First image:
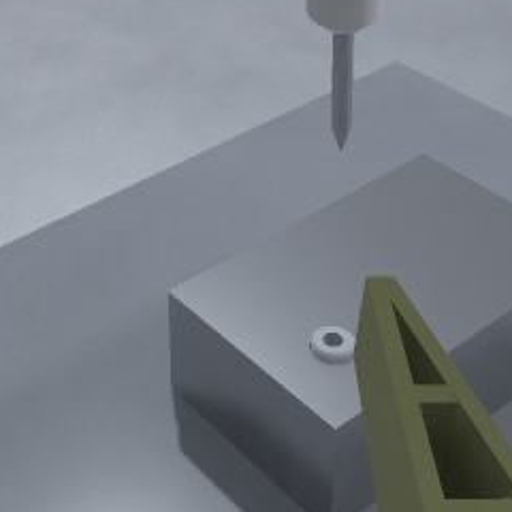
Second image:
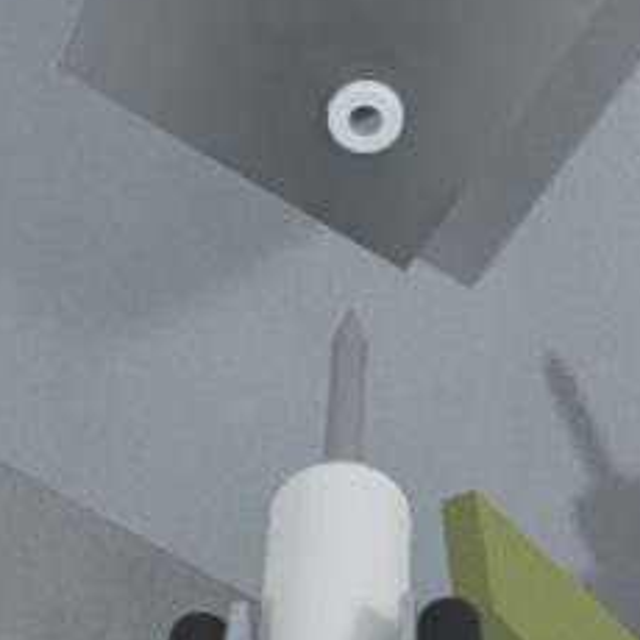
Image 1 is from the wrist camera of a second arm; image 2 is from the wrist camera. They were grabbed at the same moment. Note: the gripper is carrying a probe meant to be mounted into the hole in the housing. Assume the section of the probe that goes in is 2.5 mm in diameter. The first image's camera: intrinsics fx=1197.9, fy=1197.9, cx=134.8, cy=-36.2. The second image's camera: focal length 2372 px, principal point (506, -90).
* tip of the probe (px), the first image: (340, 149)
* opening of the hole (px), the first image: (332, 339)
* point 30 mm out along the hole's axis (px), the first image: (340, 157)
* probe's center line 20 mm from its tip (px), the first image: (343, 20)
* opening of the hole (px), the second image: (365, 121)
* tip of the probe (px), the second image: (351, 310)
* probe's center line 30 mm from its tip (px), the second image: (335, 613)
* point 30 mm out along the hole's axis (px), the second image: (350, 295)
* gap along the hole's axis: 31 mm
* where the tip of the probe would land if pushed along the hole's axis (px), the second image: (366, 126)
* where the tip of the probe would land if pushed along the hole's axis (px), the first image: (333, 342)
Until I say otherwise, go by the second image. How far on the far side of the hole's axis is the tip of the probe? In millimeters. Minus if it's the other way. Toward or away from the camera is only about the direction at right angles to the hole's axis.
0
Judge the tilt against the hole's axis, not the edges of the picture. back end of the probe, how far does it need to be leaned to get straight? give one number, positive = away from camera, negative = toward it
-7°
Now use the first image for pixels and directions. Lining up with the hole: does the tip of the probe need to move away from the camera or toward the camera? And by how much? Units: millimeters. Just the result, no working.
0 mm
